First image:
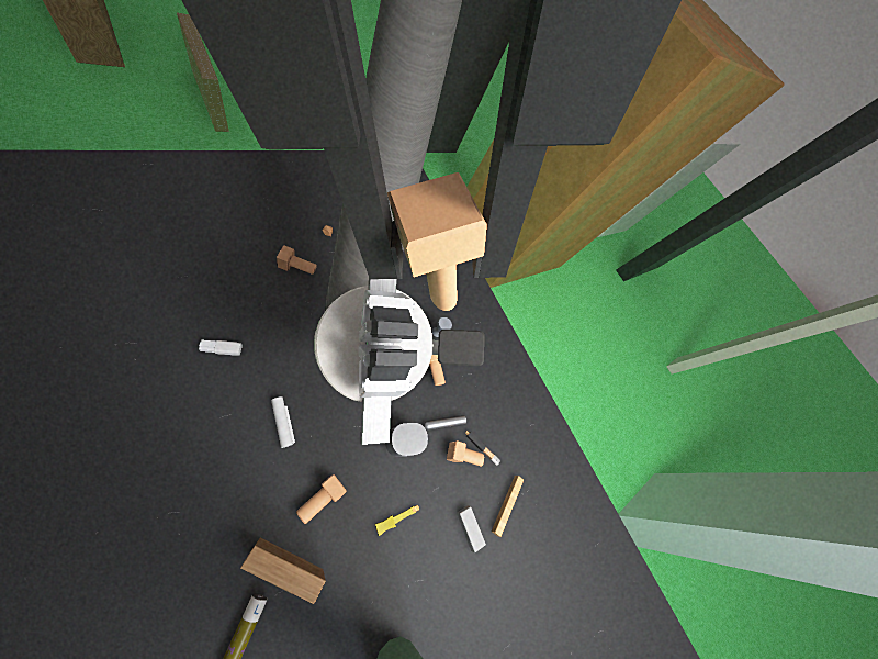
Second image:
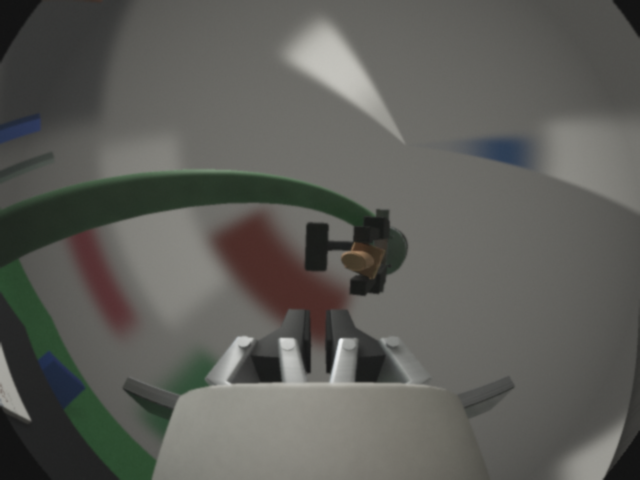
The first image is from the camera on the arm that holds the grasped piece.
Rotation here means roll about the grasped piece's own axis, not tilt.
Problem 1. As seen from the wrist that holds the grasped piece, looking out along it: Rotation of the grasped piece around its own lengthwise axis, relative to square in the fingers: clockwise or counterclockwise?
Counterclockwise
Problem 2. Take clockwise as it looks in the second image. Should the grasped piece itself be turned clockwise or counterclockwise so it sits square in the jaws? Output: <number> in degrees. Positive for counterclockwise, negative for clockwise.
17
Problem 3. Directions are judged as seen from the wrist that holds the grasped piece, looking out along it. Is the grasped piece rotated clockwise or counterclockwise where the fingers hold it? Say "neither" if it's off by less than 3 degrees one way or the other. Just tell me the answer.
Counterclockwise
